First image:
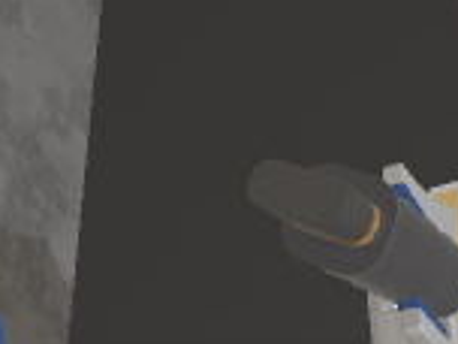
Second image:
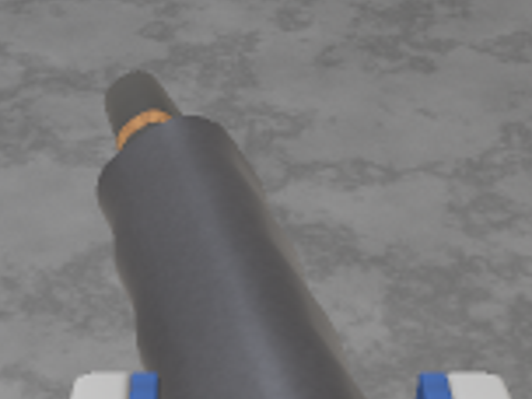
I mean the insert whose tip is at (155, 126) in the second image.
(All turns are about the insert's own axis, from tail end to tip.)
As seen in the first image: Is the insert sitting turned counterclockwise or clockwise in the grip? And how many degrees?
clockwise, 31.9°

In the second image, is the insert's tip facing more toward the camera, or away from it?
away

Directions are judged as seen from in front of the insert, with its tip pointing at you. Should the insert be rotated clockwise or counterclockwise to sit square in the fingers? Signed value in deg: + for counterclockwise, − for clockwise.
31.9

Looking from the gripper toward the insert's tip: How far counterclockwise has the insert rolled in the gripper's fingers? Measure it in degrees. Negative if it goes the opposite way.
31.9
